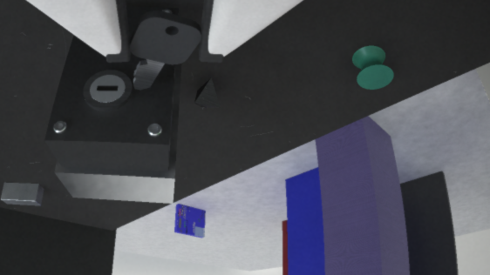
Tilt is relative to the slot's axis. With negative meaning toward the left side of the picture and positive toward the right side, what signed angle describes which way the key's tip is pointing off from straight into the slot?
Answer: -20.0°
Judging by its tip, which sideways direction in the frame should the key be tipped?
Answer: Right
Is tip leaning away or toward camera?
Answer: away
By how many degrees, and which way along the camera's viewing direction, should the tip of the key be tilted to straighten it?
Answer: 6.7° toward the camera
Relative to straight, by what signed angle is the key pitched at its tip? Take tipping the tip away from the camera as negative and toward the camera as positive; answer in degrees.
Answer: -6.7°
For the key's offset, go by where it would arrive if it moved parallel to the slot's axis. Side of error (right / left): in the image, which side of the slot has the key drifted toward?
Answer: Right
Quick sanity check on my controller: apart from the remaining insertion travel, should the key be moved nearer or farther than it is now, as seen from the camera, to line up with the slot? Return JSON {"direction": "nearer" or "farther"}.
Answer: {"direction": "farther"}
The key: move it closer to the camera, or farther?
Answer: Farther
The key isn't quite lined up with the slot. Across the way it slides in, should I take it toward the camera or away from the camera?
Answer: away
